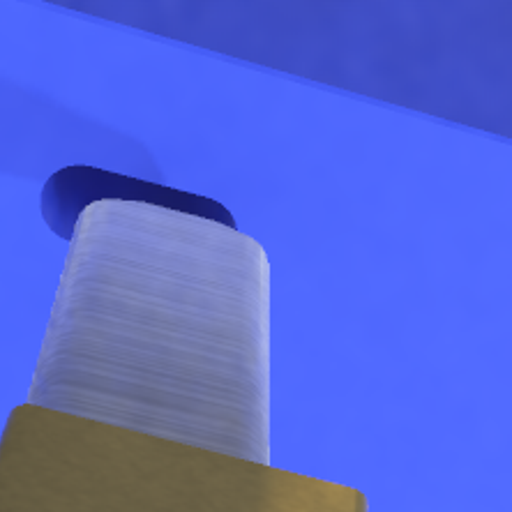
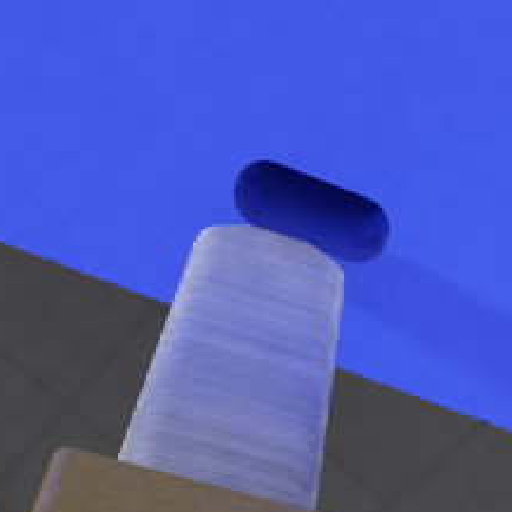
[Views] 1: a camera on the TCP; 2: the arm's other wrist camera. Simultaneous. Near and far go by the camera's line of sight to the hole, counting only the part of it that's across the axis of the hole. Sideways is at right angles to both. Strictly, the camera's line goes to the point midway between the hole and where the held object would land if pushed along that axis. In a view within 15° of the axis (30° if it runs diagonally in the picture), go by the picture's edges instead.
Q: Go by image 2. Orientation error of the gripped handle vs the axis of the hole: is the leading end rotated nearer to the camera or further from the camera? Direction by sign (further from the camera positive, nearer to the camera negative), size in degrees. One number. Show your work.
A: If it were straight, the gripped handle would be seen about 21° from end-on
It's seen about 25° from end-on
Its back end leans 25 - 21 = 4° further from the camera, so its leading end points nearer to the camera
Answer: -4
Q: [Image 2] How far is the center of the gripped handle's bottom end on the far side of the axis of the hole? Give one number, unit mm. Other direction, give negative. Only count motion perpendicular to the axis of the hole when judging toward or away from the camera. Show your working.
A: Image 2: leading end at (274, 248), hole at (311, 212)
Image 1: leading end at (175, 231), hole at (140, 220)
Let g be the gap along the axis, d the offset away from image 2's camera, and s the offset to the right in image 2
s ≈ -1.7 mm
In image 2 it looks 4.4 mm out along the axis: 0.32 g + 0.95 d + 0.02 s = 4.4
In image 1 it looks 0.7 mm out along the axis: 0.43 g - 0.85 d - 0.32 s = 0.7
Solving: g = 5.8 mm, d = 2.7 mm
Answer: +2.7
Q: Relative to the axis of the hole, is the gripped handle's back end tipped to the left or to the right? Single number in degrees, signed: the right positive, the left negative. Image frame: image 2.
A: +5
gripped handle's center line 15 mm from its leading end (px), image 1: (164, 309)
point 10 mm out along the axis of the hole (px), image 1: (140, 279)
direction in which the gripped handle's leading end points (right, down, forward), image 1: [-0.06, -0.56, 0.82]
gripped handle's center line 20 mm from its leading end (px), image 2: (248, 354)
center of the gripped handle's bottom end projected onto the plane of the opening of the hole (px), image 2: (283, 229)
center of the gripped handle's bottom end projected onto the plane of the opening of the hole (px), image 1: (173, 198)
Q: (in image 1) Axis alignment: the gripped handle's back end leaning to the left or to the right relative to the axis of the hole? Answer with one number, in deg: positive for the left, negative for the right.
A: +4
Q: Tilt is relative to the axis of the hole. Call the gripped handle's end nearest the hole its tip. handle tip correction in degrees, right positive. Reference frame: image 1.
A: -4
